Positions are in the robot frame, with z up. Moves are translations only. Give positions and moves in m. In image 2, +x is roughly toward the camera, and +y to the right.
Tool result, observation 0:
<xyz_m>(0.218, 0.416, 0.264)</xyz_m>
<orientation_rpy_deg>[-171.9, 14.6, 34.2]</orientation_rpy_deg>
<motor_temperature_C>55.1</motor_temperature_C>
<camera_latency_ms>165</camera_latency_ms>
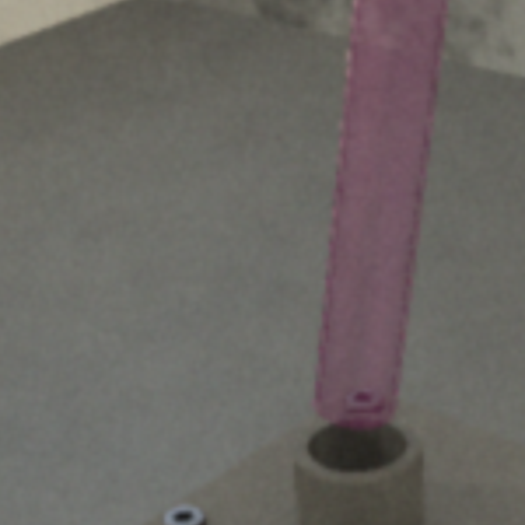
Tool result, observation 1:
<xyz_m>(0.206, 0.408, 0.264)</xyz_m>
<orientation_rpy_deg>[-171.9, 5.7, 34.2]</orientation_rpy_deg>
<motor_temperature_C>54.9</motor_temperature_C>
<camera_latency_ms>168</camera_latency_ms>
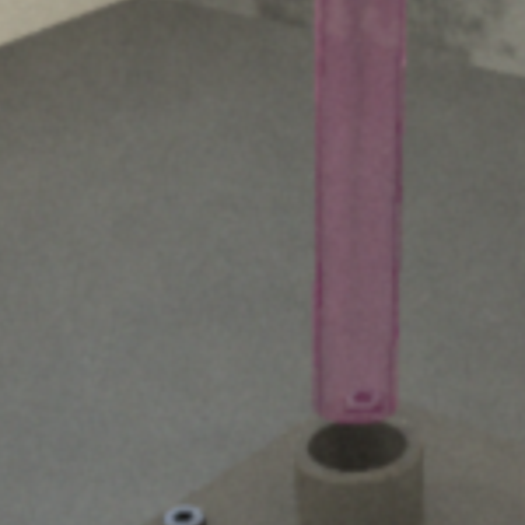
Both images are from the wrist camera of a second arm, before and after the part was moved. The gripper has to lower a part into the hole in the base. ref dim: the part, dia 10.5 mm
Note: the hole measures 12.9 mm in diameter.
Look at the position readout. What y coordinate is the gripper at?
0.408
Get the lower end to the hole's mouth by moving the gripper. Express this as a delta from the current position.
(0.000, 0.000, -0.006)
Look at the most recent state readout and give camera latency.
168 ms
